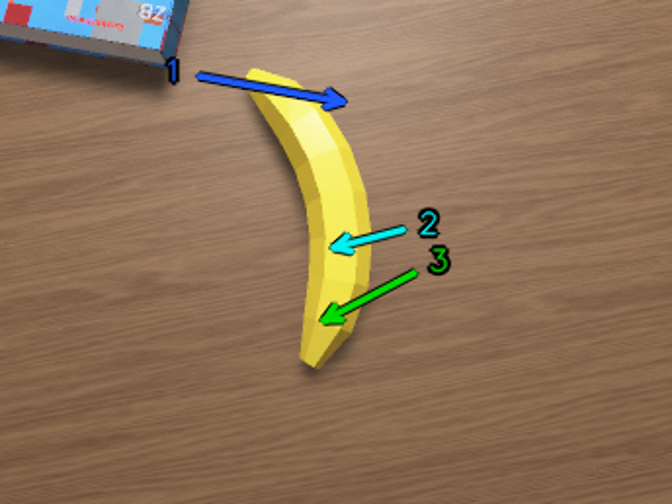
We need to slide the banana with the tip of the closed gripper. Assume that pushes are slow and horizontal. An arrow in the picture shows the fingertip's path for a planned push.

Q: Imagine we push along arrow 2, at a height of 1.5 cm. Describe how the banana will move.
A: It slides, and turns clockwise by about 20° (seen from above).
